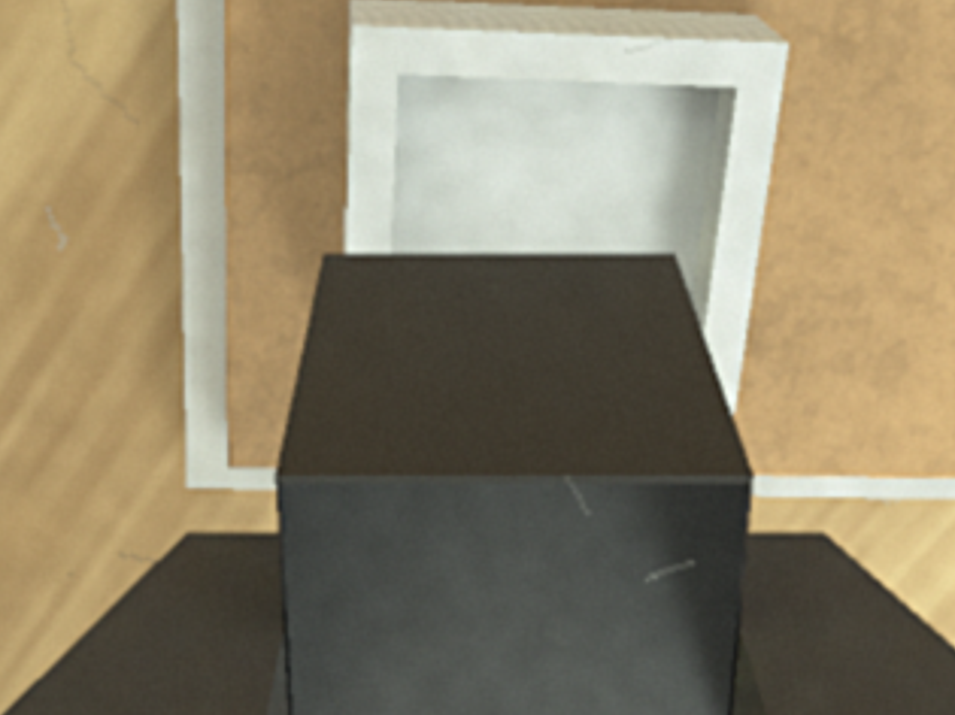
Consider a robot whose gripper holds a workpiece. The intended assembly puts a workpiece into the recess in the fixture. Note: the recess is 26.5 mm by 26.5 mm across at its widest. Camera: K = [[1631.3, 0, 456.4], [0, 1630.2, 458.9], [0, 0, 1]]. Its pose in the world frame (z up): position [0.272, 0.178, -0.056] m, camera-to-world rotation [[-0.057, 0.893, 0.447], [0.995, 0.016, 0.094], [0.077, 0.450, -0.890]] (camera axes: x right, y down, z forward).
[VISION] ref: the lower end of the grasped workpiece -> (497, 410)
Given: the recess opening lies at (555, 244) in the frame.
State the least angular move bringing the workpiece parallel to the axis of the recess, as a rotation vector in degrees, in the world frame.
[-4, 0, 0]
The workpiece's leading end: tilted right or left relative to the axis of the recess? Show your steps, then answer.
Leading end at (497, 410)
30 mm back along its center line: (510, 658)
If it were straight, that would be at (554, 658)
The difference has a component of 42.4 px left
At about 19.51 px/mm, that's 42.4 / 19.51 = 2.2 mm
Its back end leans asin(2.2 / 30) = 4° that way, so its leading end points right
Answer: right
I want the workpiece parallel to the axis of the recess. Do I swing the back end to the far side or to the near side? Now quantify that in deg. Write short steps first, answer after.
Leading end at (497, 410)
30 mm back along its center line: (510, 658)
If it were straight, that would be at (554, 658)
The difference has a component of 12.1 px to the near side
At about 16.27 px/mm, that's 12.1 / 16.27 = 0.7 mm
Its back end leans asin(0.7 / 30) = 1° that way, so its leading end points to the far side
Answer: 1° to the far side
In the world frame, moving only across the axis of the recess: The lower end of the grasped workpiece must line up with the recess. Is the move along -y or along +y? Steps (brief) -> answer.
Move right ≈ 7.7 mm, along [-0.35, 0.94, 0.00]
Move to the far side ≈ -0.6 mm, along [0.94, 0.35, 0.00]
y: 7.7 × 0.94 + -0.6 × 0.35 = 7.0 mm
Answer: +y
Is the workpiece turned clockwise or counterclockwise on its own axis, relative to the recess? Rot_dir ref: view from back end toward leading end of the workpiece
counterclockwise
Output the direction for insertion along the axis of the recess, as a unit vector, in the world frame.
[0.00, 0.00, -1.00]
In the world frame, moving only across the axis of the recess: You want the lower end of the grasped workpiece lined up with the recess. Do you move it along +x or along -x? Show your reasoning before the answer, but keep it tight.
Move right ≈ 7.7 mm, along [-0.35, 0.94, 0.00]
Move to the far side ≈ -0.6 mm, along [0.94, 0.35, 0.00]
x: 7.7 × -0.35 + -0.6 × 0.94 = -3.3 mm
Answer: -x
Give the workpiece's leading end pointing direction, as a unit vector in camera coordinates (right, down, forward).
[0.00, -0.45, 0.89]
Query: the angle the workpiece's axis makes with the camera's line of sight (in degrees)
25
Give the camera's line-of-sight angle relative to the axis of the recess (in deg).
21
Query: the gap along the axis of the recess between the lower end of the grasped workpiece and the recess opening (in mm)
25.2
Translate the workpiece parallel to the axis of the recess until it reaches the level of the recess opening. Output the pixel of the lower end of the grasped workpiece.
(466, 279)
